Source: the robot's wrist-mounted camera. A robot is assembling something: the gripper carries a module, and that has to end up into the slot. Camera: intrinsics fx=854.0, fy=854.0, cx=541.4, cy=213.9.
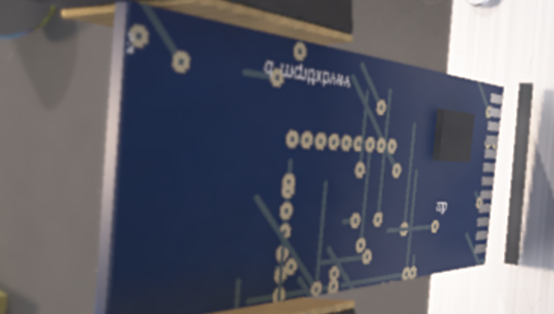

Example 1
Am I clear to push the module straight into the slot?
Not yet. Tilt the module's back end 6 degrees further from the camera, pivoting on its tip. Turn it 2 degrees anticlockwise, as seen from its back end. Move the module 0.6 mm toward the top of the picture and 2.5 mm nearer to the camera. Then slide it straight in.

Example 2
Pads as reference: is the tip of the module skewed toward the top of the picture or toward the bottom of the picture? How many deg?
0 degrees

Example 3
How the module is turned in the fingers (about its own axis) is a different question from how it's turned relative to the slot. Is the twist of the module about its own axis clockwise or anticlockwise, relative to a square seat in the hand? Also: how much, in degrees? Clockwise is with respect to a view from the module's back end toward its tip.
clockwise, 7 degrees

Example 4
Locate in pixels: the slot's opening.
[518, 174]

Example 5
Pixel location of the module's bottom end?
[490, 175]

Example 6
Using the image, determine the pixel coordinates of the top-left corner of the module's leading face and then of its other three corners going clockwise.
[495, 85], [505, 86], [485, 264], [476, 263]

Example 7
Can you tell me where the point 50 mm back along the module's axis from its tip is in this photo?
[246, 171]

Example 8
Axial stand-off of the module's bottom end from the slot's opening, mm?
3.9 mm

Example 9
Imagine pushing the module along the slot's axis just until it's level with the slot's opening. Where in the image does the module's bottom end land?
[504, 176]

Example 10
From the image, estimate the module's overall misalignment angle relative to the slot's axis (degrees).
6 degrees
